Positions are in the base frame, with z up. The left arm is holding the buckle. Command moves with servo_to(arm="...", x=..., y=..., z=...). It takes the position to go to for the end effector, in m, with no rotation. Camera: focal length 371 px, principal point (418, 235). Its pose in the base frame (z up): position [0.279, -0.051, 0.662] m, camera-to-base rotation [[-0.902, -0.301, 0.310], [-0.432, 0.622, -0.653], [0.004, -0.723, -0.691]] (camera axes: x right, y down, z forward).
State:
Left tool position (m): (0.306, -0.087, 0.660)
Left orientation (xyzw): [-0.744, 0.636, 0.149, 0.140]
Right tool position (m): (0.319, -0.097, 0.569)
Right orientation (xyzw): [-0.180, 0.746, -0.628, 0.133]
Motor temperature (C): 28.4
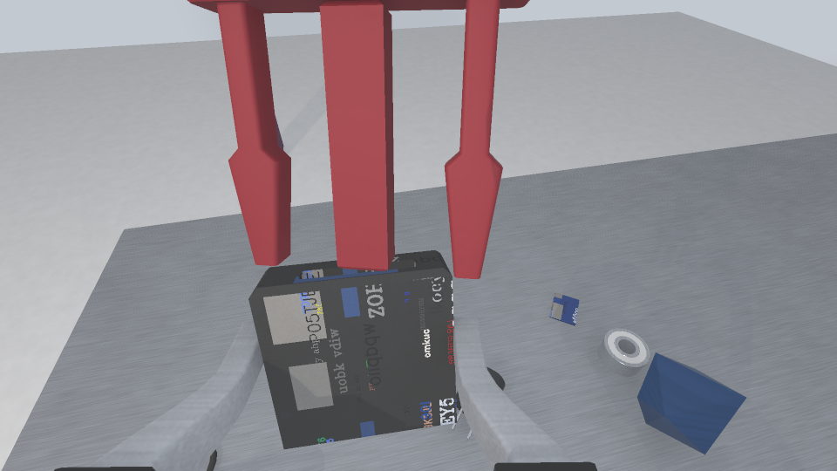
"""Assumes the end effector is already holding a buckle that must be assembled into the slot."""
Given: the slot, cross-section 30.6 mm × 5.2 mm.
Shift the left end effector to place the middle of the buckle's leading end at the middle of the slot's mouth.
servo_to(arm="left", x=0.330, y=-0.115, z=0.618)
